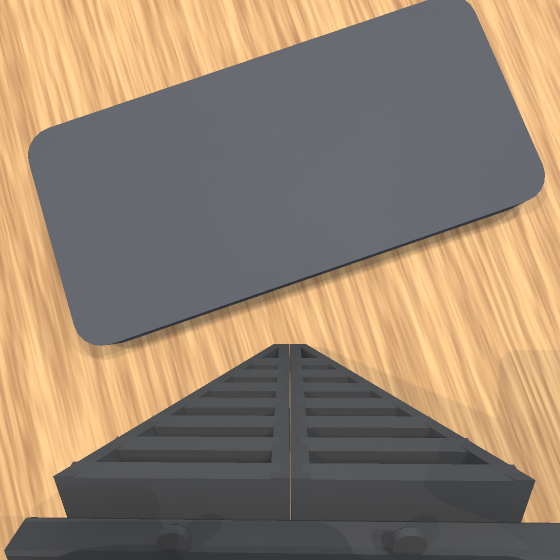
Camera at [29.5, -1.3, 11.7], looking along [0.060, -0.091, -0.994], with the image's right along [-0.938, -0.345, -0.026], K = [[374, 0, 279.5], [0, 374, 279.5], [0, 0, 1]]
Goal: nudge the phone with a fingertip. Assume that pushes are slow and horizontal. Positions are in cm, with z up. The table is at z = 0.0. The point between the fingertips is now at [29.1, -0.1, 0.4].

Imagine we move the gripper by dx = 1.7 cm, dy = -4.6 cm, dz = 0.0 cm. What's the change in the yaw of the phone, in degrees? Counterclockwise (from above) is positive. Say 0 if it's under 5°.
0

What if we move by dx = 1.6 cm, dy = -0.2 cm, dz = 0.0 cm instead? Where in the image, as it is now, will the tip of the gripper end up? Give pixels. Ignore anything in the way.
[239, 338]

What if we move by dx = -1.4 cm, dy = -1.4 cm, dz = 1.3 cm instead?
[358, 335]
